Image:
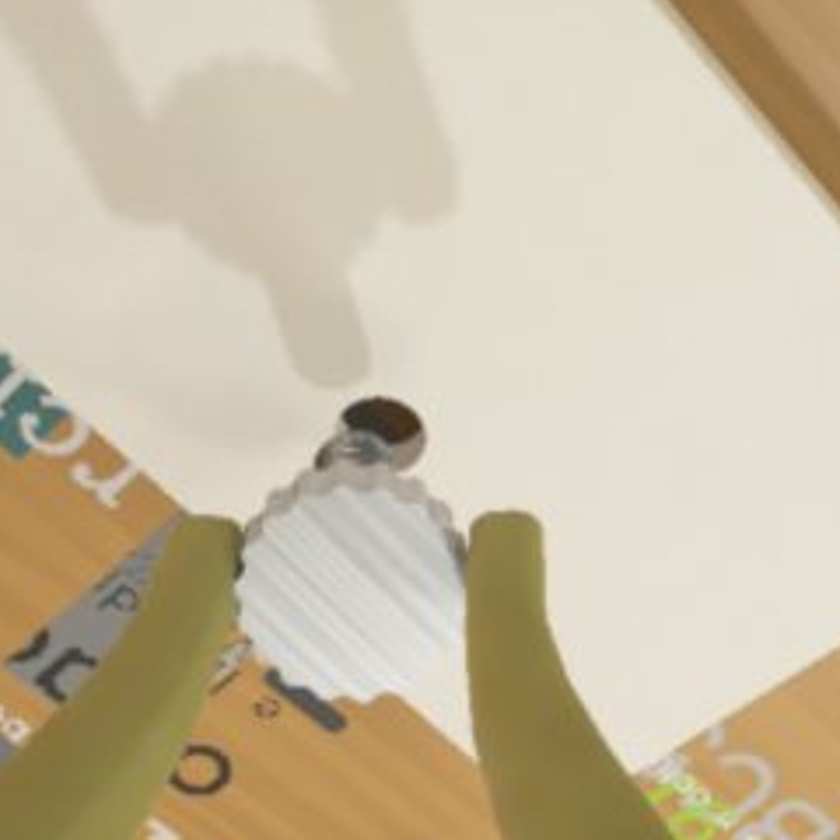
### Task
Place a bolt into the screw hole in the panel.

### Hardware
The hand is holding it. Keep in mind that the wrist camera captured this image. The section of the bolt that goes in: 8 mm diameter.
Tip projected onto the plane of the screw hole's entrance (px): (363,412)
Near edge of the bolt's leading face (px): (359,430)
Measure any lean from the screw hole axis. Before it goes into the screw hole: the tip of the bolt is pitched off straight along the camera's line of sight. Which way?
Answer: Away from the lens
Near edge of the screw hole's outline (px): (386,396)
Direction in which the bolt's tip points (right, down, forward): [-0.07, -0.42, 0.91]
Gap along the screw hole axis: 10.3 mm
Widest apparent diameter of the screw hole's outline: 94 px
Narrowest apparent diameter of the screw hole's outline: 79 px
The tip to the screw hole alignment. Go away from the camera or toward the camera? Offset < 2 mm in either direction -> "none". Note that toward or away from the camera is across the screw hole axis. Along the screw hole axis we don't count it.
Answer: Away
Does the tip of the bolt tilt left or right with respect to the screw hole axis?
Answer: Left
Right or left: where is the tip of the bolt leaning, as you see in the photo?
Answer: left
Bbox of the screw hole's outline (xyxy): [333, 396, 426, 476]
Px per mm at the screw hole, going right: 10.1
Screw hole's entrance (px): (380,436)
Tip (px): (354,468)
